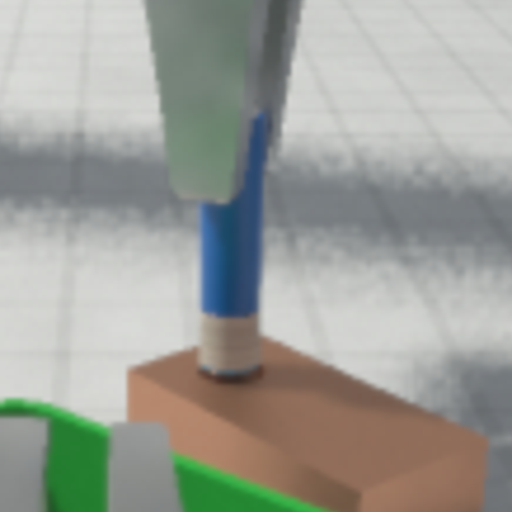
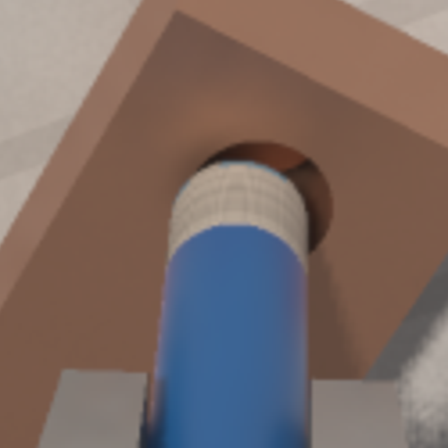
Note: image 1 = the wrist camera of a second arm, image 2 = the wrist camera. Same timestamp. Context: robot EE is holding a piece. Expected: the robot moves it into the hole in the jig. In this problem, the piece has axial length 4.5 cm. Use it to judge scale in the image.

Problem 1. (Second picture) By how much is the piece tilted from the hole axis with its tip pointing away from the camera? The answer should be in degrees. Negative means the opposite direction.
0.9
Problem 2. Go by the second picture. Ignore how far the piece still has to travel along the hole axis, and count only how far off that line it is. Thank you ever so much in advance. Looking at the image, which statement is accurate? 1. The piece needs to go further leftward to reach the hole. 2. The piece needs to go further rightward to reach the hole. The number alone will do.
2
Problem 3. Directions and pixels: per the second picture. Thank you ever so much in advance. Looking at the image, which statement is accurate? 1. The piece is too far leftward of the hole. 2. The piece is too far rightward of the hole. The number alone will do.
1
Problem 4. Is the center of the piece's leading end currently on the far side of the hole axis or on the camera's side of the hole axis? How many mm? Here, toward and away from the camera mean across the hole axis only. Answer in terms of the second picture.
far side, 0.2 mm
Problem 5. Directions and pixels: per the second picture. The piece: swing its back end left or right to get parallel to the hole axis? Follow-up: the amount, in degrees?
left, 0.2°
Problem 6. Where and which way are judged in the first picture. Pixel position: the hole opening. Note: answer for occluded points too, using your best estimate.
(231, 370)
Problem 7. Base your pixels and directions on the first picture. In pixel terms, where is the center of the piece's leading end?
(229, 364)
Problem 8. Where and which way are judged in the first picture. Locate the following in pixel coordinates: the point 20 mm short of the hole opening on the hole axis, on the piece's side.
(234, 260)
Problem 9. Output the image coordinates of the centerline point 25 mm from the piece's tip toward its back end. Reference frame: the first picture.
(231, 223)
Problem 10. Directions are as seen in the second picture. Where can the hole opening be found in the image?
(259, 207)
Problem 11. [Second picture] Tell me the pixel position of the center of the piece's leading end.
(239, 219)
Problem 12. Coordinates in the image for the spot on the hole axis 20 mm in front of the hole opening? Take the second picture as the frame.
(253, 341)
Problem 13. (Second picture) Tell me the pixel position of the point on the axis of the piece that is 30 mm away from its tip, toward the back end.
(228, 430)
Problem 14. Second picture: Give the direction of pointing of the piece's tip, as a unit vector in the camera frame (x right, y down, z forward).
[0.01, -0.42, 0.91]
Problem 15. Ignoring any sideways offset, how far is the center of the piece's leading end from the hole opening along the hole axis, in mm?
1.8 mm
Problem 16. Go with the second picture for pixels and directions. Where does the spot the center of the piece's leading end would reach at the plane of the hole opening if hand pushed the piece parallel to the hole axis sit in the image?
(239, 207)
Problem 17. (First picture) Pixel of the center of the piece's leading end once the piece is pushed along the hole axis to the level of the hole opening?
(229, 374)
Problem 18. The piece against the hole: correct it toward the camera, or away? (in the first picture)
away
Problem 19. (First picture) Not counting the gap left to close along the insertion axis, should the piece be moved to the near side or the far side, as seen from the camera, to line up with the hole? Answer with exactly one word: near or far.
far
